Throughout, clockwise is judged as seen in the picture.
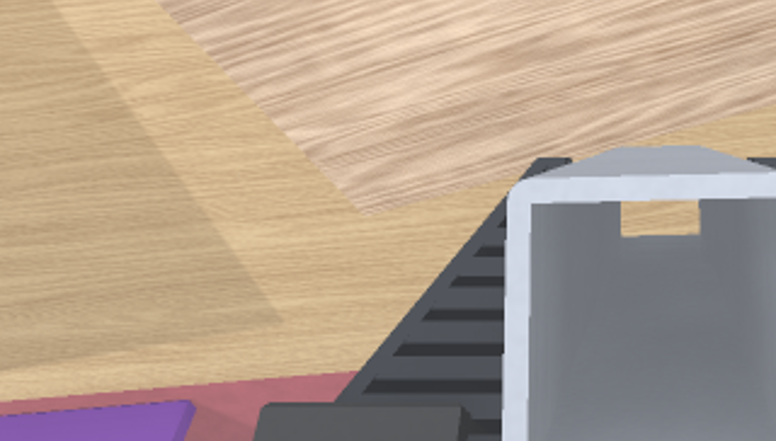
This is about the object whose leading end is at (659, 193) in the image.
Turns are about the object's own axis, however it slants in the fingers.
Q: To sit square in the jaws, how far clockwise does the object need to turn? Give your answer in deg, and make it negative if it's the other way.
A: 1

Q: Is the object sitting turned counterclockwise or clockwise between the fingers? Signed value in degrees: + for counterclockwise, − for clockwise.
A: 1

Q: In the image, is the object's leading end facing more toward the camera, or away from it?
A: Away
